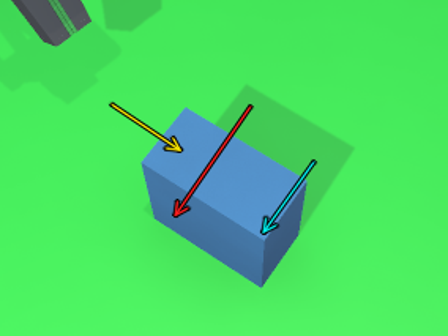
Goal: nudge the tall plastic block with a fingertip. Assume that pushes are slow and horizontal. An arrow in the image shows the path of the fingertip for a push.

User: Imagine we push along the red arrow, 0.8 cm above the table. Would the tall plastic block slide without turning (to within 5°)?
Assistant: No
